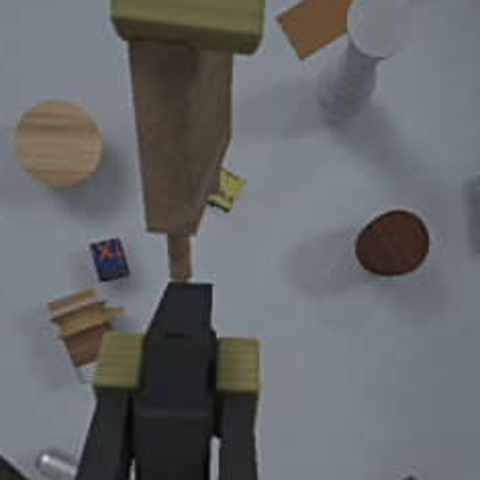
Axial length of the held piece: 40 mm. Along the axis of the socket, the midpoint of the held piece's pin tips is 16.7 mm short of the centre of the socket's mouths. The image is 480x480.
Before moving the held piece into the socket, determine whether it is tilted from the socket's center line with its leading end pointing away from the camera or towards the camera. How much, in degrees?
19° away
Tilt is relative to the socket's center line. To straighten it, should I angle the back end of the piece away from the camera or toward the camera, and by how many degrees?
Away from the camera, 19 degrees
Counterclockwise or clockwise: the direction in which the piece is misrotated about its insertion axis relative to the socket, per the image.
clockwise
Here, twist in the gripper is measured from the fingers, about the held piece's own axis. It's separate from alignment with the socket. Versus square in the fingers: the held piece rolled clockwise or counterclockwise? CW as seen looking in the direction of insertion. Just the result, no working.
clockwise
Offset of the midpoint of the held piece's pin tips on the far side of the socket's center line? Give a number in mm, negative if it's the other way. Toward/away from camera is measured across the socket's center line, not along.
1
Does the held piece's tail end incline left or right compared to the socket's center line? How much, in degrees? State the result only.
4° left
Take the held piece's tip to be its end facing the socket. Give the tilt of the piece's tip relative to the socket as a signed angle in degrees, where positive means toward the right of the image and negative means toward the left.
+4°
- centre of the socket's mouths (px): [184, 307]
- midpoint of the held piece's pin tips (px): [198, 230]
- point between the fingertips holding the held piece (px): [188, 84]
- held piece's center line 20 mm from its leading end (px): [194, 132]
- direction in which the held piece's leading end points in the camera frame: [-0.04, 0.77, 0.63]
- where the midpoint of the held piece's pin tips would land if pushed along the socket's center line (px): [196, 307]
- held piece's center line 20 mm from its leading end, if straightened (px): [201, 128]
